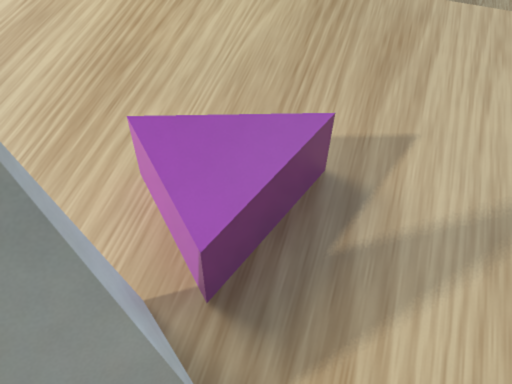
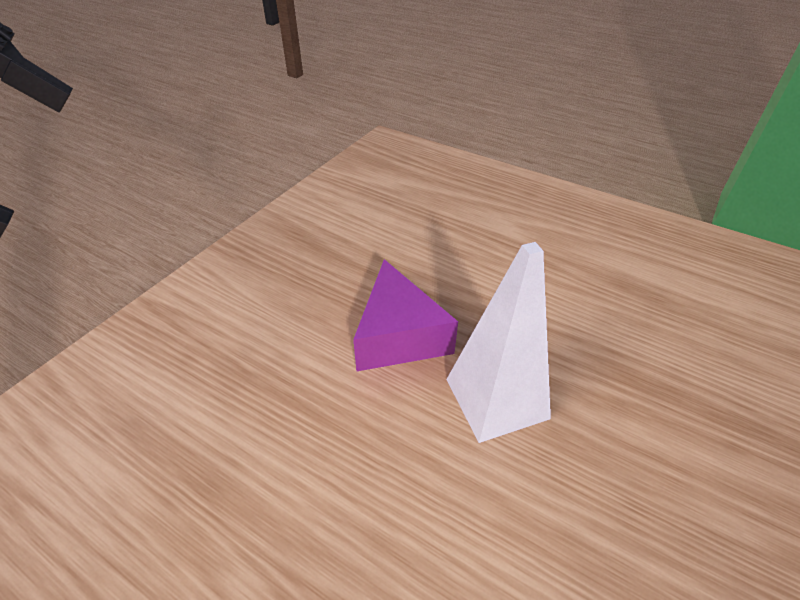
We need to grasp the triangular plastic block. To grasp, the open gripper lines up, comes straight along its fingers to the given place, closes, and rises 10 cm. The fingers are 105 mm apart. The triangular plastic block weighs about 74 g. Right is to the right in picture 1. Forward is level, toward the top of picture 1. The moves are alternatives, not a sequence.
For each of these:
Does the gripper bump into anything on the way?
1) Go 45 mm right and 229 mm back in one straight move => No
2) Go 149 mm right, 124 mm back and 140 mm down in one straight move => Yes
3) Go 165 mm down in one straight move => Yes
